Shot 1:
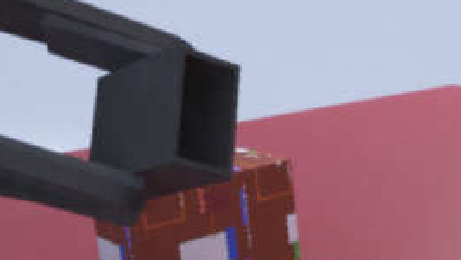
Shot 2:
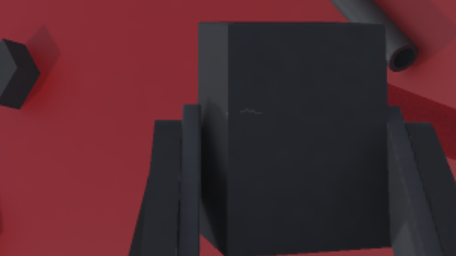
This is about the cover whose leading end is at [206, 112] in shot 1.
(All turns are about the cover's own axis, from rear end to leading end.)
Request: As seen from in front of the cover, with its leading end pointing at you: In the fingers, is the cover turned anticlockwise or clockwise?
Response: anticlockwise
